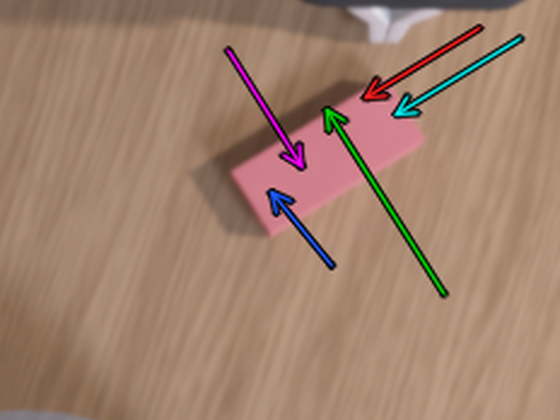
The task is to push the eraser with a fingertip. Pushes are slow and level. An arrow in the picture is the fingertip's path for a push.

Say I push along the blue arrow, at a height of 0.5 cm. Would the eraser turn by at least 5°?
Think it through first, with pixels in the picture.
The push goes from (331, 265) to (271, 192).
In the picture, it goes mostly up.
The center of mass is at (327, 158).
The push's line passes left of the center of mass.
Pushing up, left of the center of mass, turns it clockwise.
Answer: Yes
